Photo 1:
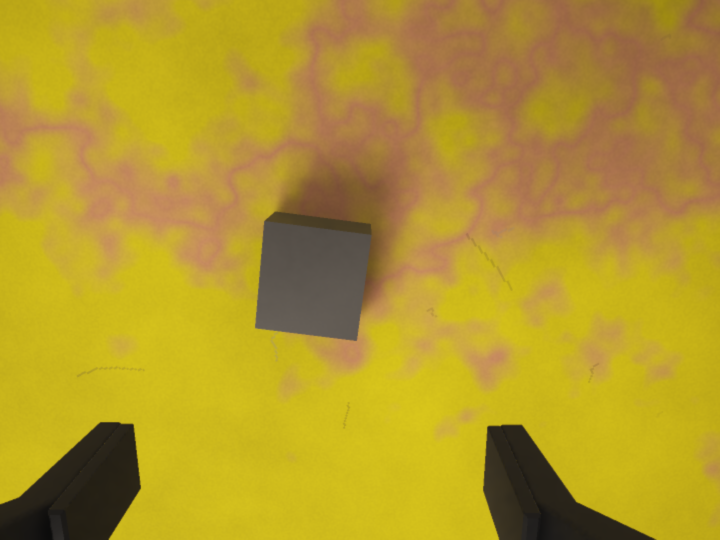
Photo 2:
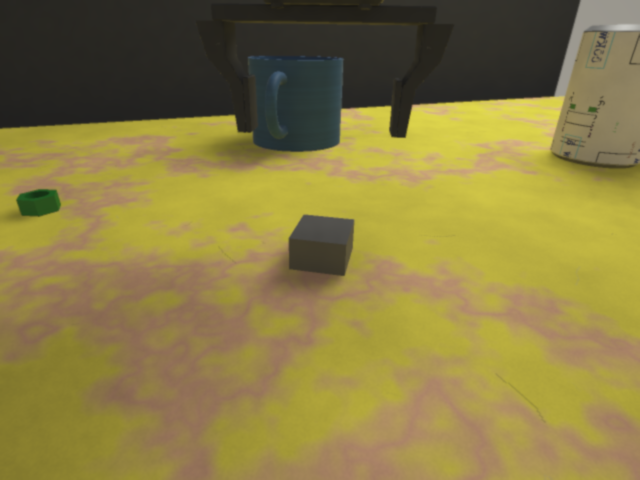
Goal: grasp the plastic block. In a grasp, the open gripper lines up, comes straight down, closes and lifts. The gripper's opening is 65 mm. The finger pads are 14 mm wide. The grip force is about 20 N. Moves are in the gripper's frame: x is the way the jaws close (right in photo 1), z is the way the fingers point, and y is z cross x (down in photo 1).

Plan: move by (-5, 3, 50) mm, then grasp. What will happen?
The fingers miss it, and close on air.

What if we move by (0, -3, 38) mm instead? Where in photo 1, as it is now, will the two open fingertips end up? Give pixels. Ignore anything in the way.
(197, 358) and (453, 360)

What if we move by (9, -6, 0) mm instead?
(185, 425) and (537, 427)

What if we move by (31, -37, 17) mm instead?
(309, 246) and (634, 247)

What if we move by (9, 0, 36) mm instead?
(232, 372) and (489, 374)

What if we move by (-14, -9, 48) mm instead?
(158, 322) and (397, 323)
